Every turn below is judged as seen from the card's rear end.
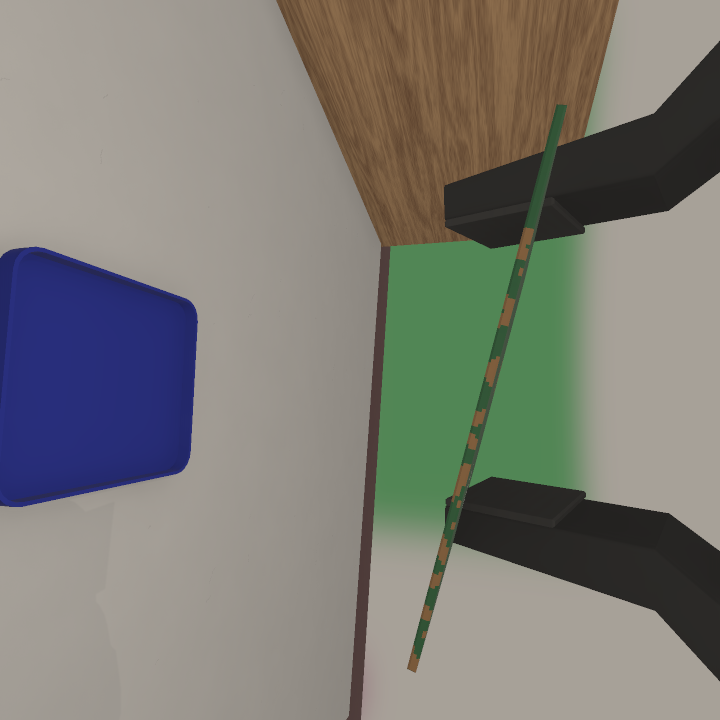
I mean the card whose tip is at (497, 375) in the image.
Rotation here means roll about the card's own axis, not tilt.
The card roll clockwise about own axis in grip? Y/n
Yes

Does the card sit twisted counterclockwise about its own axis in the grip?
No
